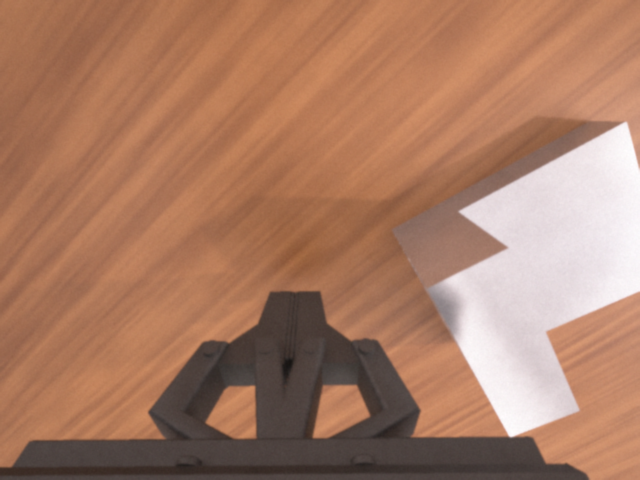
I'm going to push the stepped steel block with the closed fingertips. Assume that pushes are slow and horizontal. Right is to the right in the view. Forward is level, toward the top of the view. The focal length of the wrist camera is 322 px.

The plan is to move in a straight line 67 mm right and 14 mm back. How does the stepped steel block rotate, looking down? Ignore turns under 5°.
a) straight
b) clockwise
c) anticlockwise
c
